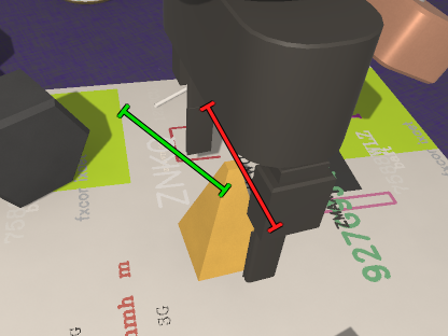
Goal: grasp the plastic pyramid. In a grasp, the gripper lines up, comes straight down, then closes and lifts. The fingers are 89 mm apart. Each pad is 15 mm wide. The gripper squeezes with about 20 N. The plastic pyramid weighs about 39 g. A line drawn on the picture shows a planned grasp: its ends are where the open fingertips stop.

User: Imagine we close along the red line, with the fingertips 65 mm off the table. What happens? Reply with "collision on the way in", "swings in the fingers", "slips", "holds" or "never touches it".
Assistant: never touches it
